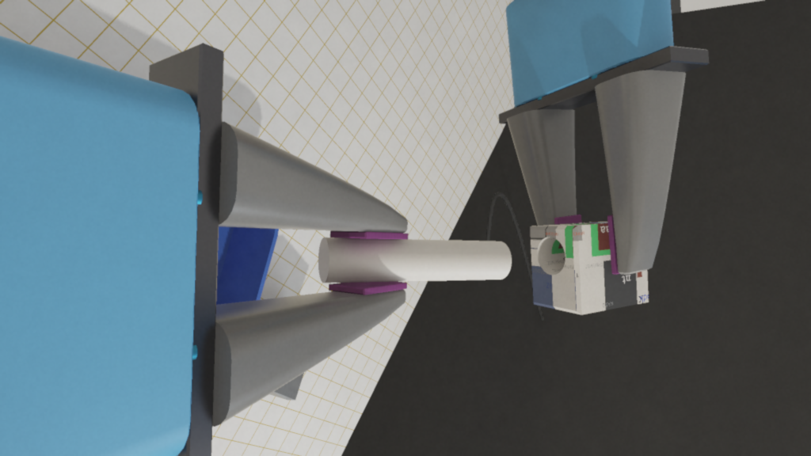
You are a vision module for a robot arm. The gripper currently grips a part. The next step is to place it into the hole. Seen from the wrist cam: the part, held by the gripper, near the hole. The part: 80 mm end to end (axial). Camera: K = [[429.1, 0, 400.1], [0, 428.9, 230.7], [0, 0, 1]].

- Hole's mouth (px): [550, 255]
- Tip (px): [499, 260]
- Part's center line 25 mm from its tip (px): [451, 260]
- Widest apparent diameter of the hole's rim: 38 px
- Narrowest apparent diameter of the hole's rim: 28 px
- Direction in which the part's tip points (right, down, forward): [0.91, 0.03, 0.41]
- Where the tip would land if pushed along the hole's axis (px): [546, 255]
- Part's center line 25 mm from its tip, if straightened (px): [451, 265]
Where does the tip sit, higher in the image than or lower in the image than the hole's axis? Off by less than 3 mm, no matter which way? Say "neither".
neither
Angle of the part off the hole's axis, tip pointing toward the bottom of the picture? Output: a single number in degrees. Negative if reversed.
5
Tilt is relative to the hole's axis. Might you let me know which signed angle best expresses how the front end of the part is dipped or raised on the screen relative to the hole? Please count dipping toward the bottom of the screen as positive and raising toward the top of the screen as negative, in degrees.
+5°
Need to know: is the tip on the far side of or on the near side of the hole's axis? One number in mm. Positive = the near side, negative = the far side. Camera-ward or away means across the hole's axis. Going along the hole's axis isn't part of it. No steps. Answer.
-2
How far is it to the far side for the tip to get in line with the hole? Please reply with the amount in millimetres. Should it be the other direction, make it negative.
-2
